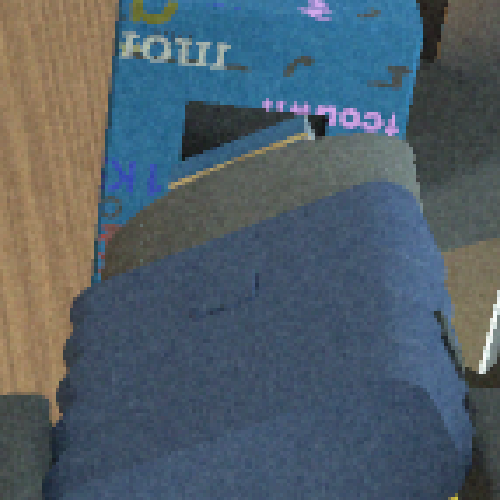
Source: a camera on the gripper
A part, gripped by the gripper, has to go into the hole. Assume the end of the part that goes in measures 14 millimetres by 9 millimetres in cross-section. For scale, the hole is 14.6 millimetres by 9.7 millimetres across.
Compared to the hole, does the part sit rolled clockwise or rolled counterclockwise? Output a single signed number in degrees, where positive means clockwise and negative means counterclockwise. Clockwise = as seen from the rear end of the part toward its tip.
-30.8
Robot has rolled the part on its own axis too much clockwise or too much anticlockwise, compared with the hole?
anticlockwise
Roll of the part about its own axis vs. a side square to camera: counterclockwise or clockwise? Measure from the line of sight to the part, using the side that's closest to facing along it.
Counterclockwise
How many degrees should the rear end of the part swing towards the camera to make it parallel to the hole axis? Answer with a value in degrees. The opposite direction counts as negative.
+2.0
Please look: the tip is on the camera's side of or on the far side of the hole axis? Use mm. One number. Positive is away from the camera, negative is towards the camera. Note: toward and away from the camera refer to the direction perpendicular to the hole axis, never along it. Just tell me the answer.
-2.4
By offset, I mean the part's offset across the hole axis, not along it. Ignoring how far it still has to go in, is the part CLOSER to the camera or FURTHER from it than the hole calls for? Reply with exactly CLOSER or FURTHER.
CLOSER
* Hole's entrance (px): (252, 150)
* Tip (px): (256, 175)
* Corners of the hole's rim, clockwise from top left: (186, 100), (328, 116), (315, 199), (176, 184)
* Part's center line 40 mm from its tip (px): (257, 429)
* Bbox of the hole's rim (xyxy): [176, 100, 328, 199]
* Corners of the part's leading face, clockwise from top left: (175, 163), (302, 114), (336, 186), (212, 233)
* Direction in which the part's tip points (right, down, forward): [-0.03, -0.50, 0.87]
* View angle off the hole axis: 26.4 degrees
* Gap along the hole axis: 10.2 mm
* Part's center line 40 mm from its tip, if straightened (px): (259, 415)
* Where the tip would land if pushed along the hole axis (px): (255, 129)
